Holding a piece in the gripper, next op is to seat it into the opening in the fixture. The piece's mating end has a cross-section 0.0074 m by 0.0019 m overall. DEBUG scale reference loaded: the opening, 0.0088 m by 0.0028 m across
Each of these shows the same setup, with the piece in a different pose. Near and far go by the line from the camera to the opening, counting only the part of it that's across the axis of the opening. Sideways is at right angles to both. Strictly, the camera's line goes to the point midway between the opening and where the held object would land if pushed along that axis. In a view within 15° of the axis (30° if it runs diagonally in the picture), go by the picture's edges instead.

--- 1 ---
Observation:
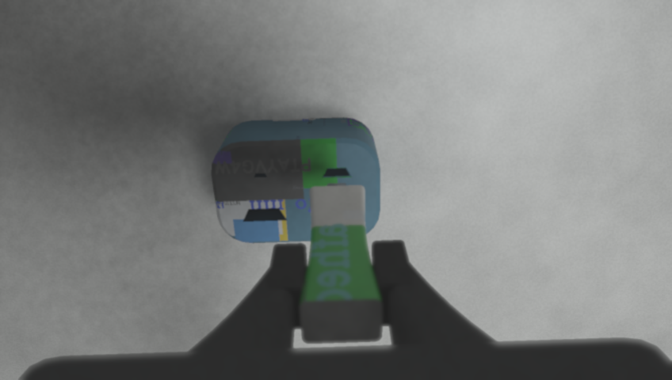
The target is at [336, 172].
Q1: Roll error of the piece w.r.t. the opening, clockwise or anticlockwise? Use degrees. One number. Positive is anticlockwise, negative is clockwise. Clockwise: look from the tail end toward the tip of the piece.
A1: 0
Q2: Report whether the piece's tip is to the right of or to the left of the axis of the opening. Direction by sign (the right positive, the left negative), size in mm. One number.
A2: 0.0
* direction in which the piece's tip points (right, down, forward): [-0.01, -0.41, 0.91]
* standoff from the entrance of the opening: 10.5 mm

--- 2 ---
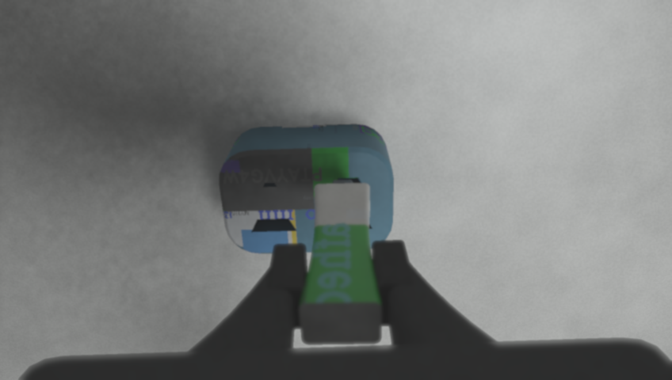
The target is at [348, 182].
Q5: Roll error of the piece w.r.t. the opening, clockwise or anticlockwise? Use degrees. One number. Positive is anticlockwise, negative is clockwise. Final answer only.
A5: 0
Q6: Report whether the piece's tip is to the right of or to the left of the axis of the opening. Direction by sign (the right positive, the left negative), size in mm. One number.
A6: -1.8
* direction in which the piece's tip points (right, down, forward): [0.02, -0.43, 0.90]
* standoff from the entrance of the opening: 3.8 mm

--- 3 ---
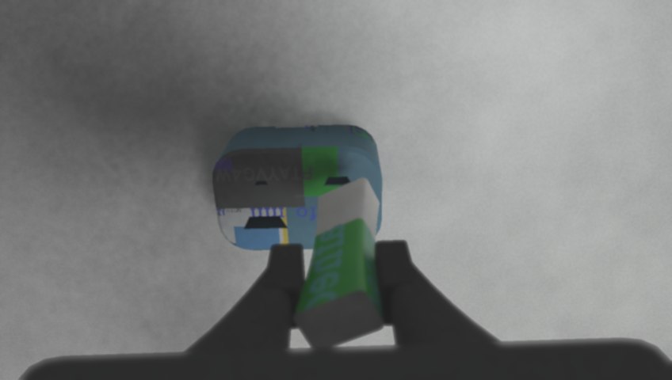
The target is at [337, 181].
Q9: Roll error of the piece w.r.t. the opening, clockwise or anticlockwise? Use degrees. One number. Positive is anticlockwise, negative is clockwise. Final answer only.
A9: 25
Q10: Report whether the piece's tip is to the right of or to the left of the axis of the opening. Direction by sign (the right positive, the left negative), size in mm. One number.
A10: 3.8
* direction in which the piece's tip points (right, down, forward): [0.06, -0.41, 0.91]
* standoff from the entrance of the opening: 7.9 mm

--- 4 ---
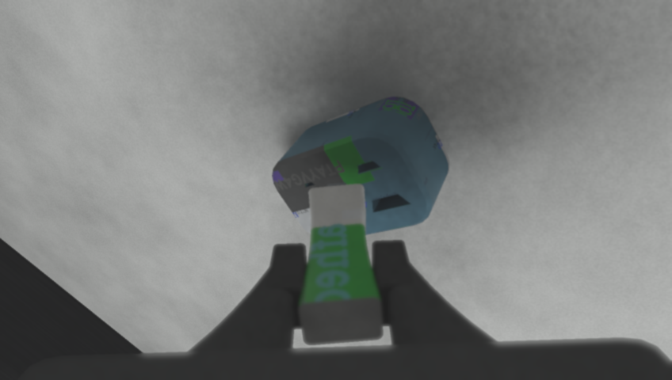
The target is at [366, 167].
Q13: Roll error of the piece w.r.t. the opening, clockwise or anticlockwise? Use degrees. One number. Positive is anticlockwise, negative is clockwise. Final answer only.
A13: -25
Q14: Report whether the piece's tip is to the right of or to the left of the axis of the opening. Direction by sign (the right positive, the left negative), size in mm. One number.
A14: -4.6
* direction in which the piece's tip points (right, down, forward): [-0.01, -0.41, 0.91]
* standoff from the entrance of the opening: 10.5 mm

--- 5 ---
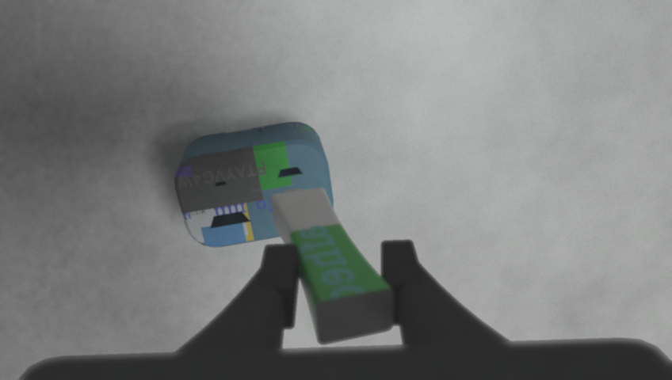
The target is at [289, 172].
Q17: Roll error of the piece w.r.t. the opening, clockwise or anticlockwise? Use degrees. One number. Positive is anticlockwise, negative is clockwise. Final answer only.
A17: -5
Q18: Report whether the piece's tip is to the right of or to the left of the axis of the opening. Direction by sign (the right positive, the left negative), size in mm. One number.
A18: -0.3
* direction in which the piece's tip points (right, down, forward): [-0.27, -0.37, 0.89]
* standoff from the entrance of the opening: 28.6 mm
